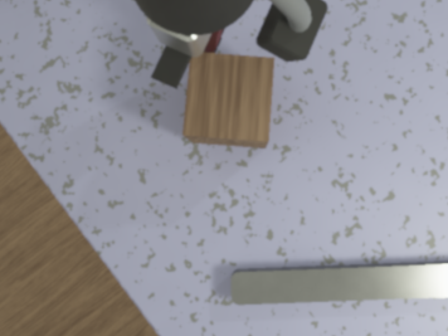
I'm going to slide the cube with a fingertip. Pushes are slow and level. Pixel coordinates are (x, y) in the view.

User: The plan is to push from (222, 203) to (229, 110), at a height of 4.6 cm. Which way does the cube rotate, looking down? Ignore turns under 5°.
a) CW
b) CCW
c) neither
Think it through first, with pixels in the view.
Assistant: In the view, it goes mostly up.
The center of mass is at (230, 103).
The push's line passes through the center of mass.
Pushing up, through the center of mass, slides it with almost no turn.
Answer: c
